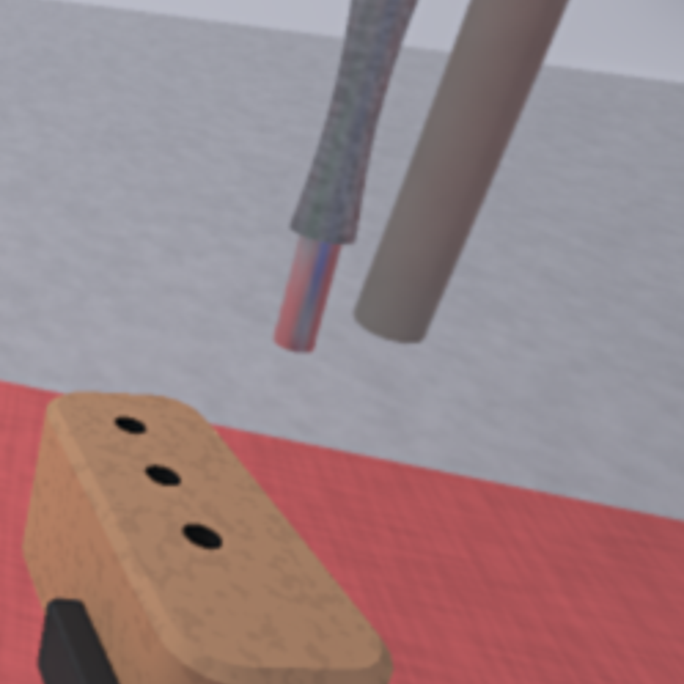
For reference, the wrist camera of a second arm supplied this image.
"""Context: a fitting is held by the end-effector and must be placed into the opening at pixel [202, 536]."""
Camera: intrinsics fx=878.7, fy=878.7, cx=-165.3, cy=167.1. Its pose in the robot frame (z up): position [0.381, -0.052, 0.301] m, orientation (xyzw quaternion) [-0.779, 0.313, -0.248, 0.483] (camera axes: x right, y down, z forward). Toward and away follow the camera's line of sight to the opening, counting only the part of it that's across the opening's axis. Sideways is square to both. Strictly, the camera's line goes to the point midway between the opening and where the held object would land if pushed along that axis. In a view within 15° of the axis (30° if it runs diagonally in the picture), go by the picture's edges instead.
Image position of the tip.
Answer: [292, 344]
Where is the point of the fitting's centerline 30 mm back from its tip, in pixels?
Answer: [370, 50]
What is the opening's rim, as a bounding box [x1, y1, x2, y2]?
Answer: [181, 523, 223, 550]
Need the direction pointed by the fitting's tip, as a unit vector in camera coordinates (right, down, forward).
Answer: [-0.08, 0.95, 0.29]
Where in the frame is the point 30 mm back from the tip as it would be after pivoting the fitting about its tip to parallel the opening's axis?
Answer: [370, 50]
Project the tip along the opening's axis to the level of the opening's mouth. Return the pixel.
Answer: [236, 555]
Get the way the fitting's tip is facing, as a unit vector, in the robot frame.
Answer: [-0.09, -0.09, -0.99]
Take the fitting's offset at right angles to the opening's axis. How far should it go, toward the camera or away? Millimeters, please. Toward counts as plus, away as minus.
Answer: -1.1 mm
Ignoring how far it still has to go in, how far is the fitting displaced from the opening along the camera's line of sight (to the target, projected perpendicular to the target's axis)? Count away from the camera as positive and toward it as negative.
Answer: -1.1 mm
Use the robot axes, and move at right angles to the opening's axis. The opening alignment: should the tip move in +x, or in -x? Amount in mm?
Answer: +x, 0.3 mm
